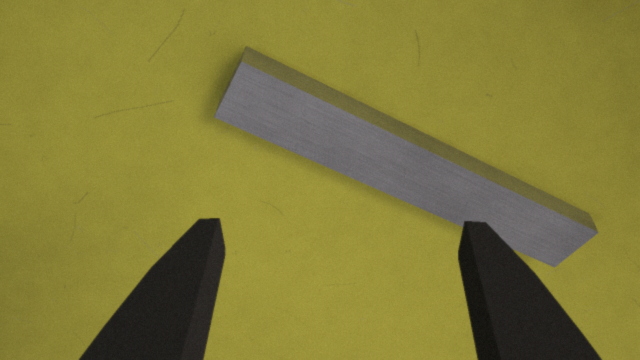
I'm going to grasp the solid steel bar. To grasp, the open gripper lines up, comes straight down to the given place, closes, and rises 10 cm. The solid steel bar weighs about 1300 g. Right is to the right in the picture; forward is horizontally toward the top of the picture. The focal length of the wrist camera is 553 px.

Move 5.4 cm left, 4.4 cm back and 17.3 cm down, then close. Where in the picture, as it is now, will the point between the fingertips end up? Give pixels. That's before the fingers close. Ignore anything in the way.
[237, 50]

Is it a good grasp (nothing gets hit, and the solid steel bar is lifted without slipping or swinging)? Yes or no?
No

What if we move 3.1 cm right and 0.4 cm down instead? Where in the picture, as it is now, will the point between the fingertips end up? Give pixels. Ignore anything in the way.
[476, 226]

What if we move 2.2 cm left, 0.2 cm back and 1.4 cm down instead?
[249, 198]

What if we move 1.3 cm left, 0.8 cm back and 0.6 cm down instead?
[287, 239]

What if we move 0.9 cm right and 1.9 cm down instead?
[378, 181]

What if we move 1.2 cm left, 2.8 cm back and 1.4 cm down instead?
[296, 267]

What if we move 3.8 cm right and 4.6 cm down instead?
[474, 120]

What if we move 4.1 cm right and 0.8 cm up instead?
[537, 268]
